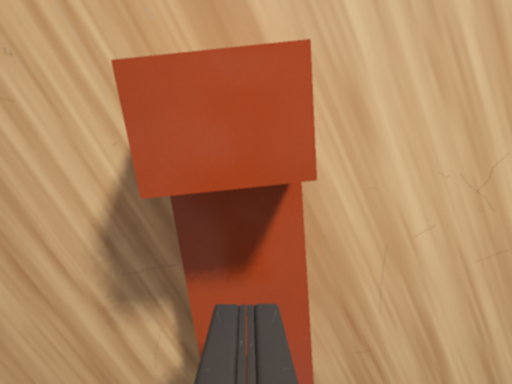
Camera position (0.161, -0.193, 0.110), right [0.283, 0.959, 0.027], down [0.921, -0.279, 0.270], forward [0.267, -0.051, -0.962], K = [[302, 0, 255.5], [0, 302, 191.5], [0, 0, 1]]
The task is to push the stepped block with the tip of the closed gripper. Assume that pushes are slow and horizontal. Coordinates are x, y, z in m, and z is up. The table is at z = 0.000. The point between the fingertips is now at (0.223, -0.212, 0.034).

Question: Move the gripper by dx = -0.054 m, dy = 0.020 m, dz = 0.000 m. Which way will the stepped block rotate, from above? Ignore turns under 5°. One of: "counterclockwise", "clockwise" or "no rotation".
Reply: no rotation

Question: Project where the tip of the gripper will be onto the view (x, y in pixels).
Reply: (260, 138)
